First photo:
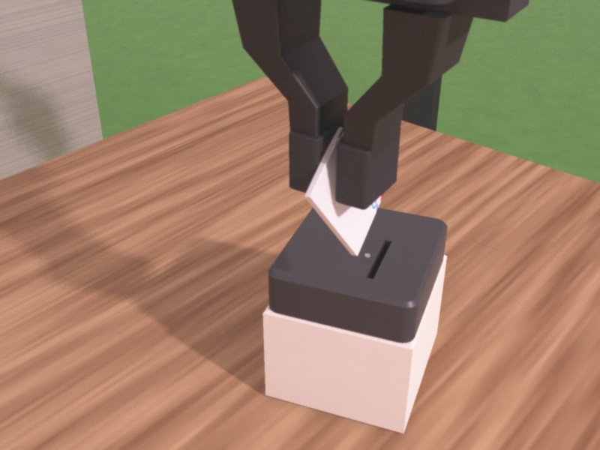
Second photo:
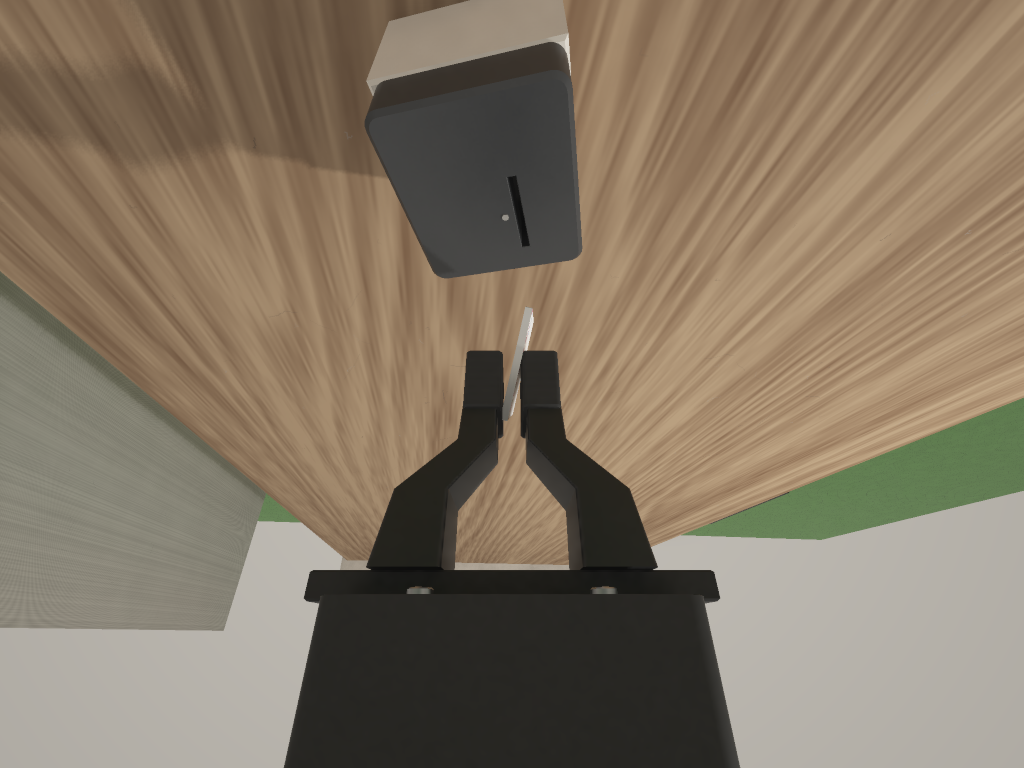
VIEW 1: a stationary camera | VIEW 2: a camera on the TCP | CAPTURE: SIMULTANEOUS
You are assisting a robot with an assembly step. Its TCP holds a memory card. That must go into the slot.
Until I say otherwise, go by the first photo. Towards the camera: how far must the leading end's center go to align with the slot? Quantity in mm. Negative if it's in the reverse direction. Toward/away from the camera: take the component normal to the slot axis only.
-16.7

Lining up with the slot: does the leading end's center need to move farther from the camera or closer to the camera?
Farther

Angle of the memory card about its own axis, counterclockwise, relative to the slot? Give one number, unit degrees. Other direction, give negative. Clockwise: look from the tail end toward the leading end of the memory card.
-11

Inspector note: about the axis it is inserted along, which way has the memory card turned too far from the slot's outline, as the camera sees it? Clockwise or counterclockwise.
clockwise

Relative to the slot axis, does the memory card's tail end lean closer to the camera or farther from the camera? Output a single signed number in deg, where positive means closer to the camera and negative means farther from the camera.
24

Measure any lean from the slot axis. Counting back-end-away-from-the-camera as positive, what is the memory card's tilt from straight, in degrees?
-24 degrees

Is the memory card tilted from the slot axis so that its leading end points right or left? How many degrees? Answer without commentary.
25° right

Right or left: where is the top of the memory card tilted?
left
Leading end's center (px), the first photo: (368,222)
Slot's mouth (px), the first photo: (379,258)
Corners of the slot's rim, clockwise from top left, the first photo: (384,239), (391,241), (373,278), (365,277)
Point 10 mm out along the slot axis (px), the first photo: (380,234)
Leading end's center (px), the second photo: (529,314)
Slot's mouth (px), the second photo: (519,214)
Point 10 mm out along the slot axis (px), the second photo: (519,237)
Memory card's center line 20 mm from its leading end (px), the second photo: (515,378)
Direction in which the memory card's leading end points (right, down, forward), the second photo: [0.22, -0.98, -0.01]
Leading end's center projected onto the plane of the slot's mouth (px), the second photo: (528,258)
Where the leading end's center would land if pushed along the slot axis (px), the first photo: (365,286)

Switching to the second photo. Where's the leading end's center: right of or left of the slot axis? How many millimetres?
2.5 mm right
